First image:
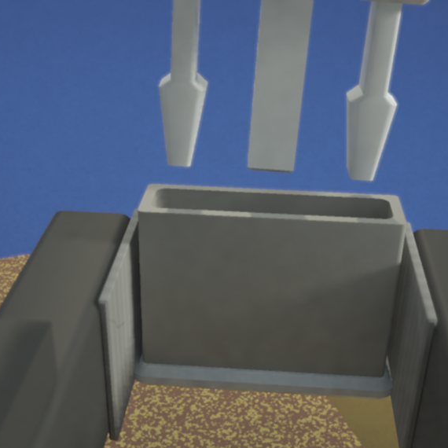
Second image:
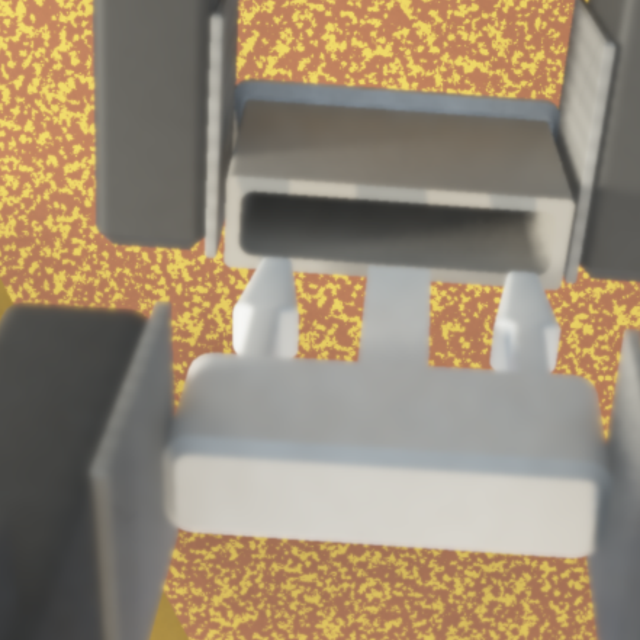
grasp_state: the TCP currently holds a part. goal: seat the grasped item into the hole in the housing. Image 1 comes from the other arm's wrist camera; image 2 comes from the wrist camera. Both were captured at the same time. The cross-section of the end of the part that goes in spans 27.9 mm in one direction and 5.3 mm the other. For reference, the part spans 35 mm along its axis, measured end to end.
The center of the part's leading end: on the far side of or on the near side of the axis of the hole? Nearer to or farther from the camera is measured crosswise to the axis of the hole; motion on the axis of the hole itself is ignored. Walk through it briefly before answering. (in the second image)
The second image: leading end at (397, 291), hole at (396, 234)
The first image: leading end at (269, 165), hole at (271, 203)
Let g be the gap along the axis, d the offset away from the second image's camera, and s the offset to the right in the second image
s ≈ -0.1 mm
In the second image it looks 5.2 mm out along the axis: 0.39 g + 0.92 d = 5.2
In the first image it looks 4.6 mm out along the axis: 0.92 g + 0.38 d - 0.05 s = 4.6
Solving: g = 3.2 mm, d = 4.3 mm
So: Far side
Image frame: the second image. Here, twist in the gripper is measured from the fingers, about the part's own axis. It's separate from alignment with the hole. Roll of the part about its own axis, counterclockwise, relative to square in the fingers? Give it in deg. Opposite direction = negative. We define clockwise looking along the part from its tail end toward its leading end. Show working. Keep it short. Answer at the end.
Across its leading end, its midline runs from (261, 283) to (535, 299)
Square in the fingers, that would run from (261, 283) to (535, 299)
So it's rolled about 0°
So: 0
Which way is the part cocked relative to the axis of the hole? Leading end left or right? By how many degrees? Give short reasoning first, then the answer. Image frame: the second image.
Leading end at (397, 291)
30 mm back along its center line: (386, 467)
If it were straight, that would be at (404, 466)
The difference has a component of 18.5 px left
At about 13.51 px/mm, that's 18.5 / 13.51 = 1.4 mm
Its tail end leans asin(1.4 / 30) = 3° that way, so its leading end points right
So: Right, 3 deg
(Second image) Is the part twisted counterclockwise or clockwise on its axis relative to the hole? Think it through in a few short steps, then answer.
Across its leading end, its midline runs from (261, 283) to (535, 299)
Matched to the hole, that would run from (261, 279) to (535, 304)
So it's rolled about 2° counterclockwise
So: Counterclockwise
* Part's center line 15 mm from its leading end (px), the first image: (282, 42)
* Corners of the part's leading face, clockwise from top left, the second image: (261, 256), (539, 273), (532, 325), (261, 309)
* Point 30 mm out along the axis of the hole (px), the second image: (403, 394)
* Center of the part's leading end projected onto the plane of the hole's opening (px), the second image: (397, 276)
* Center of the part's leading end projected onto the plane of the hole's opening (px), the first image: (268, 189)
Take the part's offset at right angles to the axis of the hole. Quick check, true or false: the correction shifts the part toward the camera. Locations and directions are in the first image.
True
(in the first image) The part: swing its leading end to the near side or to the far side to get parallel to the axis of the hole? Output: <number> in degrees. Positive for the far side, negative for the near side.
0
